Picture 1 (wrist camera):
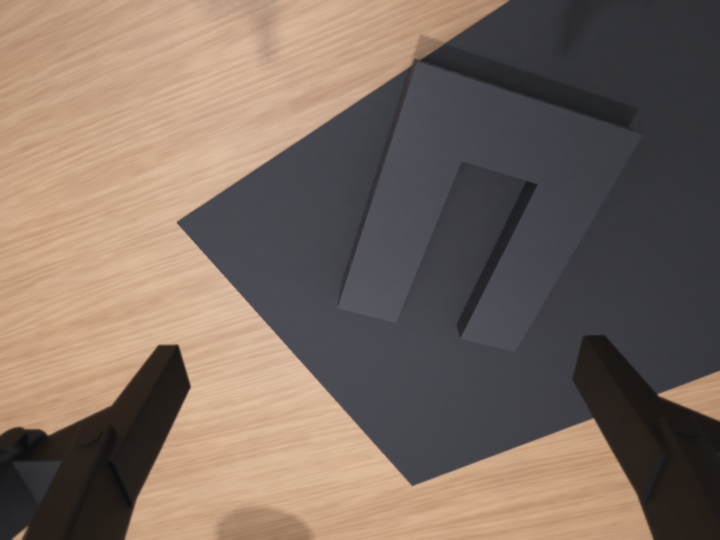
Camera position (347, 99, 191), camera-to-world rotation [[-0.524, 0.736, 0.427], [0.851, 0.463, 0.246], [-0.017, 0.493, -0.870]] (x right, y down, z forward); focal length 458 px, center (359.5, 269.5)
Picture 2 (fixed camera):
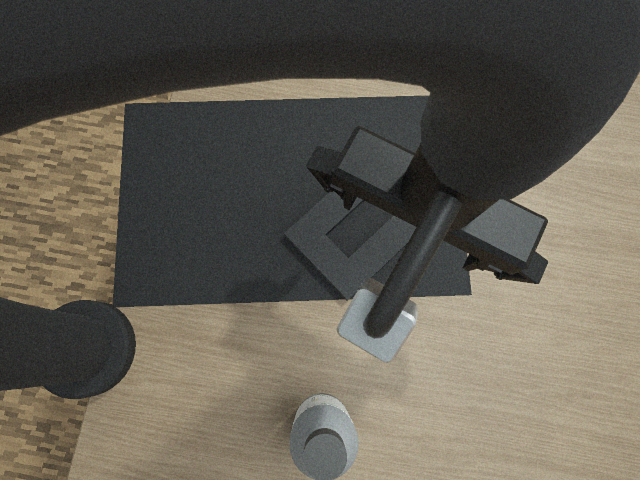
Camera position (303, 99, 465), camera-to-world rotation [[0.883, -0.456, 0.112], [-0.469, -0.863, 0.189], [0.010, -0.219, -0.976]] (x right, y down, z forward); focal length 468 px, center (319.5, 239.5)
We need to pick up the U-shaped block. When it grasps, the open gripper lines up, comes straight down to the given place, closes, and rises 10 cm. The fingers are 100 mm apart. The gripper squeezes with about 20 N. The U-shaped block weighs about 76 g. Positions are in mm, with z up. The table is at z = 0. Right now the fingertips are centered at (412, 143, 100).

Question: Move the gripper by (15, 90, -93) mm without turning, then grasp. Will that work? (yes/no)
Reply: yes

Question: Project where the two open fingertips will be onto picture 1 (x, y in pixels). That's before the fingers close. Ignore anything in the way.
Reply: (409, 334) and (614, 329)

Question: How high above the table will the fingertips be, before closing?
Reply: 7 mm
